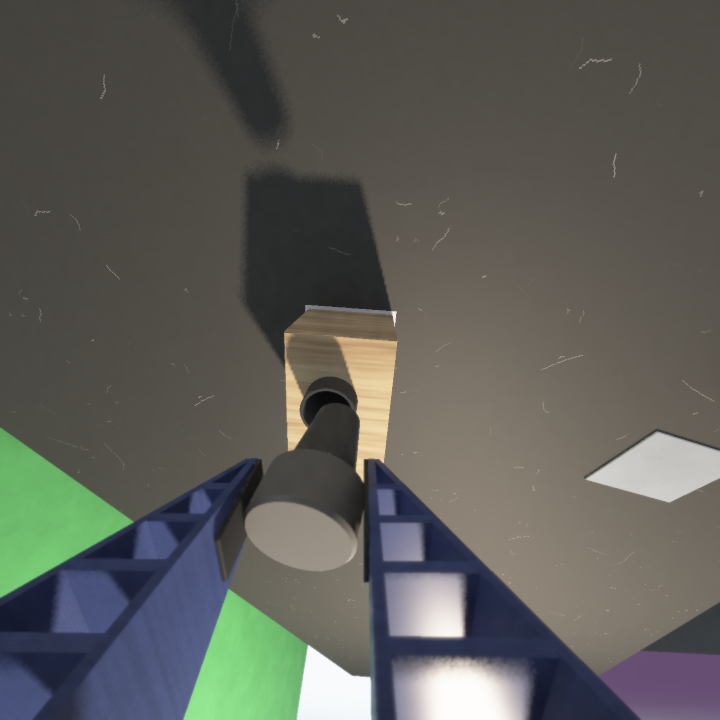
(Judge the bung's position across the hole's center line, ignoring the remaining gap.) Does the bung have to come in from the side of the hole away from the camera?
No
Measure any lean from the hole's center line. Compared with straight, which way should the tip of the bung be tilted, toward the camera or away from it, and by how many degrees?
Away from the camera, 8°
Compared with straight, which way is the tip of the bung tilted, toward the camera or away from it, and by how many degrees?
Toward the camera, 8°
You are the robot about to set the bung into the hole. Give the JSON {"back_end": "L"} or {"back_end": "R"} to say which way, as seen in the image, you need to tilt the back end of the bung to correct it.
{"back_end": "R"}
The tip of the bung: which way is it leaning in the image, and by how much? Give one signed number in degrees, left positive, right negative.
-4°
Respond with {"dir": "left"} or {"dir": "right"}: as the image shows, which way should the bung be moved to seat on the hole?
{"dir": "left"}
